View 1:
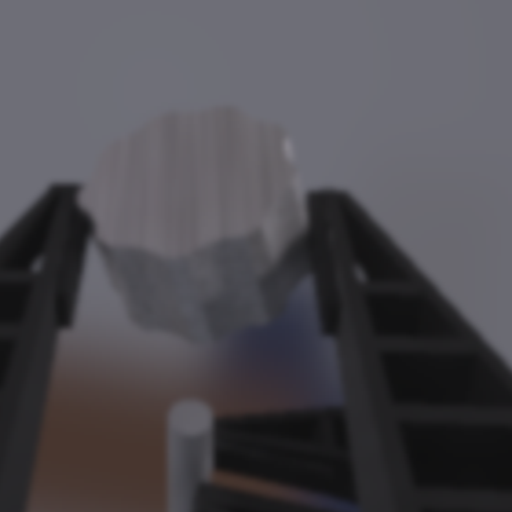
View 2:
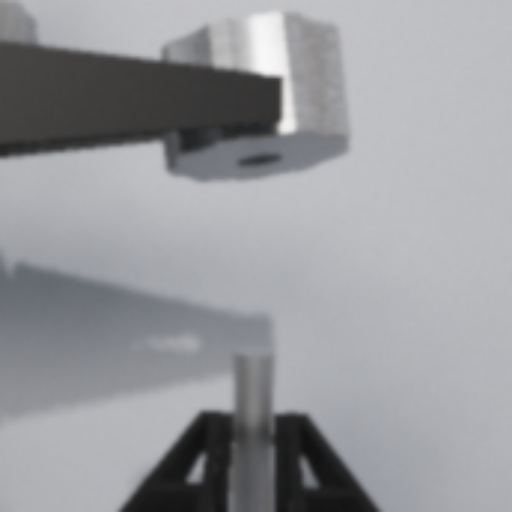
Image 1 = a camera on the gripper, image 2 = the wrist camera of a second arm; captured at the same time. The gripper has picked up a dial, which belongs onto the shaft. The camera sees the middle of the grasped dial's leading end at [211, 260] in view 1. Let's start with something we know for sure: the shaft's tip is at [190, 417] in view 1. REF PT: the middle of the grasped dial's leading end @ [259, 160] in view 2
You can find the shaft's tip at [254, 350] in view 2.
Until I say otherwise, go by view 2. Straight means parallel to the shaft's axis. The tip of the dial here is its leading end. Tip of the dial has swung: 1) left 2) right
2

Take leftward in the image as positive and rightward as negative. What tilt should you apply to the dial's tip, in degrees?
8°

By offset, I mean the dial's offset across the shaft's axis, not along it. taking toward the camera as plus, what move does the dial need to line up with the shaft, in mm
-2.7 mm

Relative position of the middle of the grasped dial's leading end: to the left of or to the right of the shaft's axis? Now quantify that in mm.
0.0 mm

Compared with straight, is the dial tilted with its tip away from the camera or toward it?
It's tilted with its tip toward the camera.

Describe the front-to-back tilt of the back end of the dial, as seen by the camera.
Leaning away from the camera

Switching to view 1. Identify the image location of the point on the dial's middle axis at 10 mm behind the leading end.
[197, 212]

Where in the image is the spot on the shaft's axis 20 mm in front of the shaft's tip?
[192, 325]

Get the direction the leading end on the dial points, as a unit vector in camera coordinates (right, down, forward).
[0.24, 0.79, 0.56]

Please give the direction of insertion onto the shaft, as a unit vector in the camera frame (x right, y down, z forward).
[0.01, 0.88, 0.47]

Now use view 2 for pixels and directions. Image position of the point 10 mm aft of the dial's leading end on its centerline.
[251, 98]

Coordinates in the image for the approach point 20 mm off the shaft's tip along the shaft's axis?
[257, 237]

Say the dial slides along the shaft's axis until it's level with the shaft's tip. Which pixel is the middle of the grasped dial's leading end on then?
[254, 354]

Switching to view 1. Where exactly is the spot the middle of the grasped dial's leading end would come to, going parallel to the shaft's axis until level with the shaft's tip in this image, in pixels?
[207, 417]
